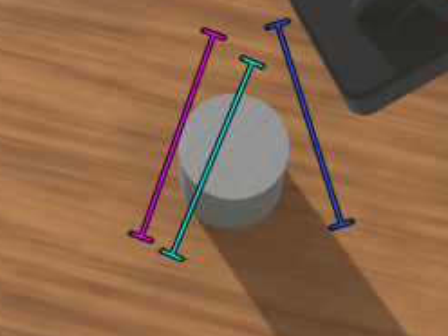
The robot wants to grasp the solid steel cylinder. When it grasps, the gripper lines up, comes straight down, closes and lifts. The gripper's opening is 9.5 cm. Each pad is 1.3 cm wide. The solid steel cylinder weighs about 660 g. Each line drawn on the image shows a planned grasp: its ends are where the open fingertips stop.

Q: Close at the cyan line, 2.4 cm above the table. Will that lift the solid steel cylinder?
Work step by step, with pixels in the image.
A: Open fingertips: (171, 255) and (252, 62)
Way in: clear.
The fingers overlap it by 2.6 cm from their tips.
Width at the pads: 4.5 cm
Once gripped, the pads press on it about 5° from head-on.
Weight: about 660 g
Center of mass: (232, 163), 0.9 cm horizontally from the middle of where it's gripped
The pads can hold that.
Answer: Yes.
